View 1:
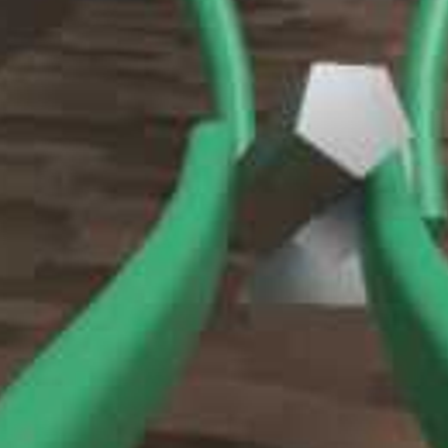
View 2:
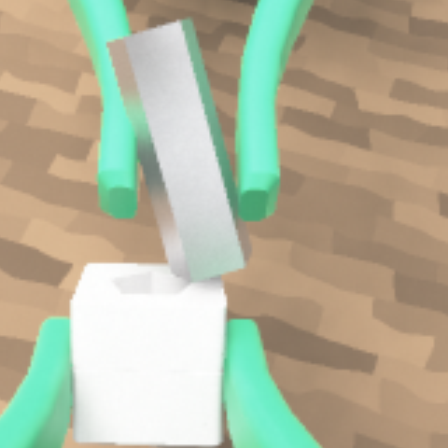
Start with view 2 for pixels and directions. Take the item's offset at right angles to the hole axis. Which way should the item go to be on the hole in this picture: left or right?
left
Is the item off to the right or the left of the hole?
It's off to the right.
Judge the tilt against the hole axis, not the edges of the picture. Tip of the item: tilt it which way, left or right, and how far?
16.3° to the left
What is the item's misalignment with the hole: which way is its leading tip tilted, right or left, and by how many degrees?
Right, 16.3 degrees
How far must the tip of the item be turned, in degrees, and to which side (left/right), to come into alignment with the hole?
16.3 degrees, left
